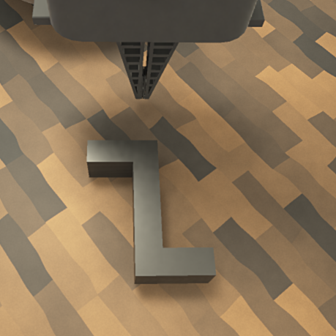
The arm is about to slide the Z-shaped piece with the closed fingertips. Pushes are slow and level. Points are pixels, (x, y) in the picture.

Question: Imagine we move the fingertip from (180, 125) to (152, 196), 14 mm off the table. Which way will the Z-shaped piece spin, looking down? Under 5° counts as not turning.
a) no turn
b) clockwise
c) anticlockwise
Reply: c
